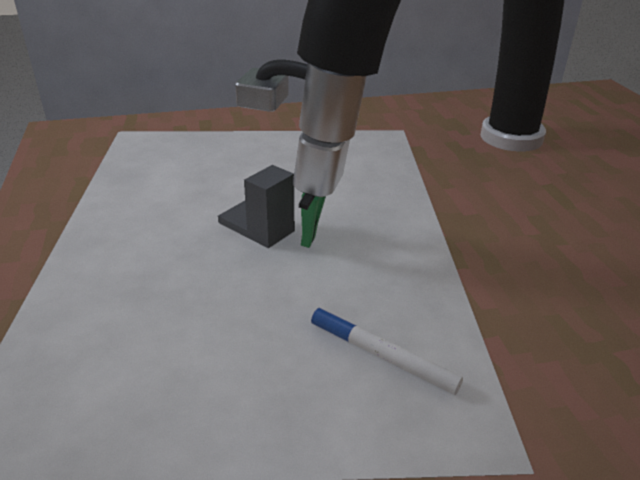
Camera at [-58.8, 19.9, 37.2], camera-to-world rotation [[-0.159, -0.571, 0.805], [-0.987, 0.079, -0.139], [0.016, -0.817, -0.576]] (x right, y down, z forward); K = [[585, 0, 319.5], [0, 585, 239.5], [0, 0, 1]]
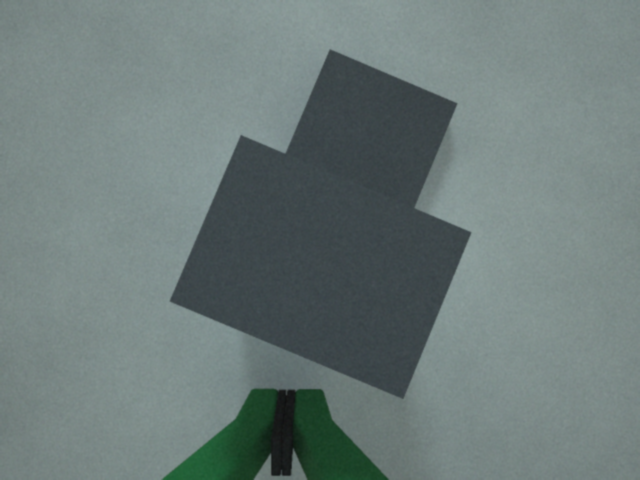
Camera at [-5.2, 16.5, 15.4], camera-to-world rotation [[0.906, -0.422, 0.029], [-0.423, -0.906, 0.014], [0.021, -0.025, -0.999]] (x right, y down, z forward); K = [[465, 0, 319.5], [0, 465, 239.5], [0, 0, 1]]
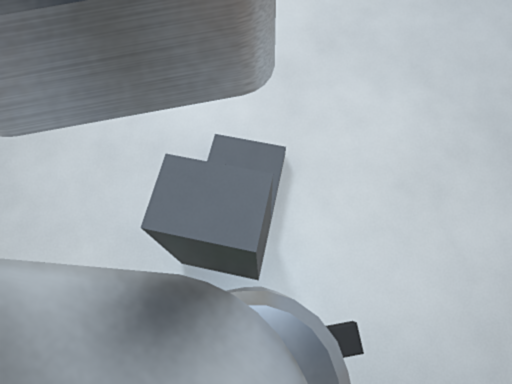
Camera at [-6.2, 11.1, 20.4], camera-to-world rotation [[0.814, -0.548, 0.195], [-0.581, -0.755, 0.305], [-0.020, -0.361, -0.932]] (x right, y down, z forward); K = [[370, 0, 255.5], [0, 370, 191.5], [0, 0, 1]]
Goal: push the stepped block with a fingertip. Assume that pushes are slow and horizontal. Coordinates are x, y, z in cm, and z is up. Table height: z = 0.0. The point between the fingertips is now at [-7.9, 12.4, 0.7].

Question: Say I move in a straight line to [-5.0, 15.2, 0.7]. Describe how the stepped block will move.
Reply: It slides, and turns counterclockwise by about 20° (seen from above).

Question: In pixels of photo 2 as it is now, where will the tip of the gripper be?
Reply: [333, 286]

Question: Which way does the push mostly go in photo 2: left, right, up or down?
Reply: up

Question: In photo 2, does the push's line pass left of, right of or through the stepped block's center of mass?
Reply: Right of it

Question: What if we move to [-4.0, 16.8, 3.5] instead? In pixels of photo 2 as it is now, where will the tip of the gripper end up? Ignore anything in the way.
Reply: [348, 221]

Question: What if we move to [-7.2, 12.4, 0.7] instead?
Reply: [305, 395]

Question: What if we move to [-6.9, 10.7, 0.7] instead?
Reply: [338, 442]
